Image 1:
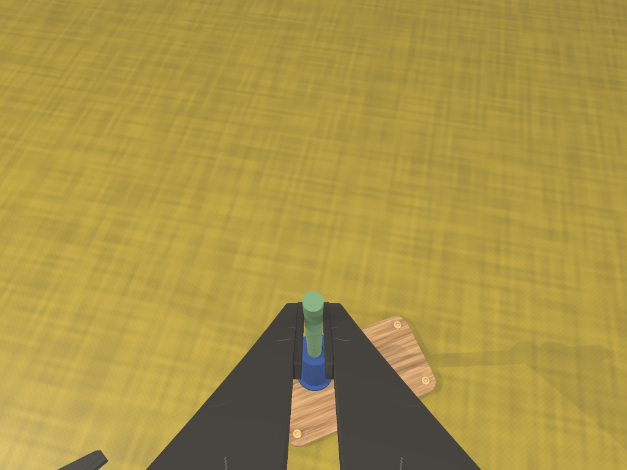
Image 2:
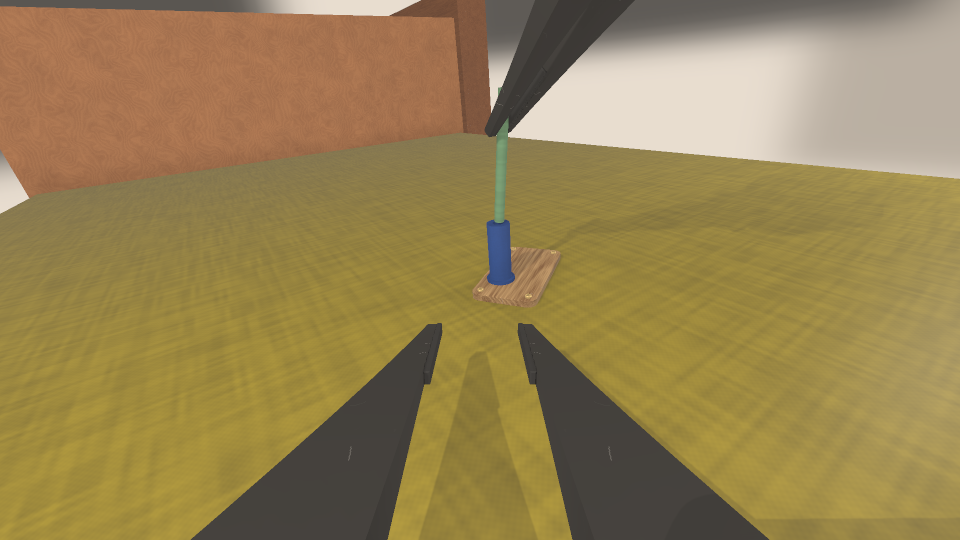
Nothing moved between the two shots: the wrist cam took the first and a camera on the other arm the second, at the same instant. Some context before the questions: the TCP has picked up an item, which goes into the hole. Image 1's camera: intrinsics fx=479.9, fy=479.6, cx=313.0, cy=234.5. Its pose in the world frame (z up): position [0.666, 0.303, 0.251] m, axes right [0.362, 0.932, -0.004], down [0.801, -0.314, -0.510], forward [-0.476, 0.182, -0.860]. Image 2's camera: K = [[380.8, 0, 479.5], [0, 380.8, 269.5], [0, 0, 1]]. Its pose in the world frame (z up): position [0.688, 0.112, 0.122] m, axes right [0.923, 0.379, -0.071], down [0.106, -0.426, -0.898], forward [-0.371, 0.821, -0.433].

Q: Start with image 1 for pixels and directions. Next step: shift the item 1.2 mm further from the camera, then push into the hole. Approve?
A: Not yet. Swing the item's upper end 6 degrees further from the camera, pivoting on its tip. Then make that move, and slide it straight in.

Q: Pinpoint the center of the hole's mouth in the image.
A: (314, 348)

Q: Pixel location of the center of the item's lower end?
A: (314, 350)

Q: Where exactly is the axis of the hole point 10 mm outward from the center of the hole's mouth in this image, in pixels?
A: (314, 341)

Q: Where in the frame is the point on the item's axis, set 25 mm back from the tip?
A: (314, 338)

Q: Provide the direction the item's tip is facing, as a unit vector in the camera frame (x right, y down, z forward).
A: [0.01, 0.41, 0.91]

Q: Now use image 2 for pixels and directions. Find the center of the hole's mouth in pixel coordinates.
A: (498, 222)

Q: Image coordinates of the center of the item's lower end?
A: (499, 220)

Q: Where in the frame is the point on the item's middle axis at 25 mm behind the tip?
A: (500, 181)

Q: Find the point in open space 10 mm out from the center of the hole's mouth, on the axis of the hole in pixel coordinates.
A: (497, 207)

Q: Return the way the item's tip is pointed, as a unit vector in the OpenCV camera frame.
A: [-0.01, 0.86, 0.51]

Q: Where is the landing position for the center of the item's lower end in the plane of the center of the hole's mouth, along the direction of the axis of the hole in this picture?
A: (499, 223)

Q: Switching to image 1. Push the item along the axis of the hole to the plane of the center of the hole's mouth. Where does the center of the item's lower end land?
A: (314, 351)

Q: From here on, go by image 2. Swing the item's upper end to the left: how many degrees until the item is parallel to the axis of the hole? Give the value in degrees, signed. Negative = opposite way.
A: 5

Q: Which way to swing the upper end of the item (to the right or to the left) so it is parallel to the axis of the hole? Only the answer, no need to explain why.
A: Left
